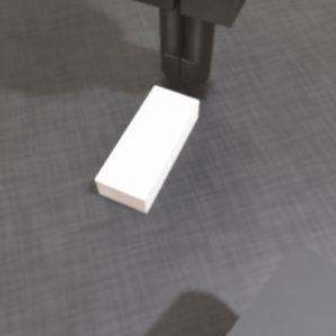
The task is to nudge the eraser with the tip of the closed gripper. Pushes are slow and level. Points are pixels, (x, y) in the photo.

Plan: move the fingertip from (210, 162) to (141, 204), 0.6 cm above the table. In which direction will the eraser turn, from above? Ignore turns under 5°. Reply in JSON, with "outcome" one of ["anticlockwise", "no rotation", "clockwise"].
{"outcome": "clockwise"}
